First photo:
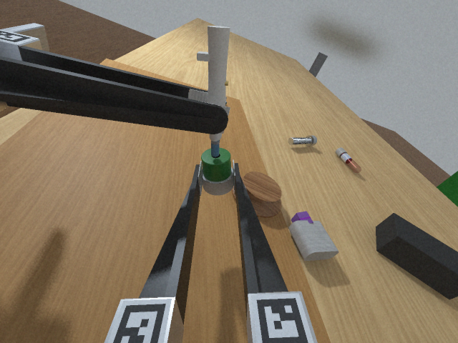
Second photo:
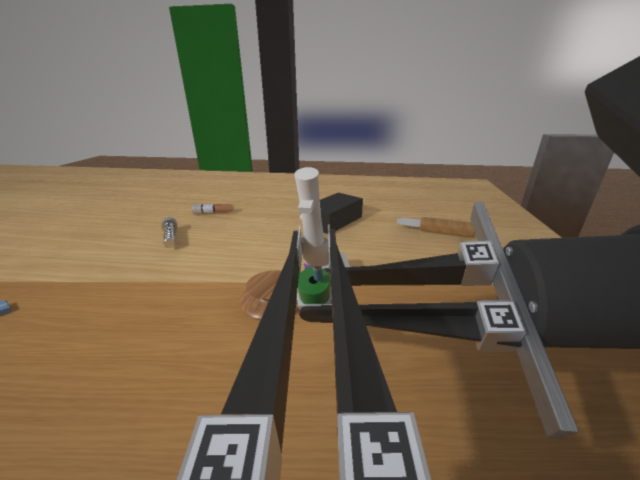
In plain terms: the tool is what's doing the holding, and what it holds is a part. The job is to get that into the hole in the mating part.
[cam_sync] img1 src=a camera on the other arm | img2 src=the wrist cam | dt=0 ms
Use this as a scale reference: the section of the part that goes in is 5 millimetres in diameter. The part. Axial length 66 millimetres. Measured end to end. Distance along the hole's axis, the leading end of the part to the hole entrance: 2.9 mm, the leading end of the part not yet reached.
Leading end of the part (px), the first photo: (214, 154)
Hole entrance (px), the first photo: (215, 155)
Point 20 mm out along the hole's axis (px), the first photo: (213, 127)
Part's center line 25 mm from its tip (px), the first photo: (216, 116)
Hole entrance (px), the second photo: (313, 279)
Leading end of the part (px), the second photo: (318, 277)
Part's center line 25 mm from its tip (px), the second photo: (314, 245)
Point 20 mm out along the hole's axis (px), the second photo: (311, 257)
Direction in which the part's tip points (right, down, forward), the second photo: [0.07, 0.74, 0.67]
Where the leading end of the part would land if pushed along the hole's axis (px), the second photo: (318, 280)
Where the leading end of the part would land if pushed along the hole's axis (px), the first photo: (215, 158)

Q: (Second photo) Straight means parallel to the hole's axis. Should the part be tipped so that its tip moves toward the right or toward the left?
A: Its tip should move toward the left.

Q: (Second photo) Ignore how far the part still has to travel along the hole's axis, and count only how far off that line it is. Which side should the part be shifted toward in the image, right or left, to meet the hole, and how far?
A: Left, 3.0 mm

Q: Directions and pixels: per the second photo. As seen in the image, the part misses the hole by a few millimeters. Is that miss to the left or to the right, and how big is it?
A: To the right, 3.0 mm

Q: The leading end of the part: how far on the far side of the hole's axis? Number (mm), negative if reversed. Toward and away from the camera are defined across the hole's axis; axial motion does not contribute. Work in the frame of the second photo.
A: -0.8

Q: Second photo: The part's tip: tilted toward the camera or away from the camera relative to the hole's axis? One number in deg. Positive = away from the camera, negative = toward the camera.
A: -6

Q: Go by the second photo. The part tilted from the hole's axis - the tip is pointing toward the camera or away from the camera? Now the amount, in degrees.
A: 6° toward
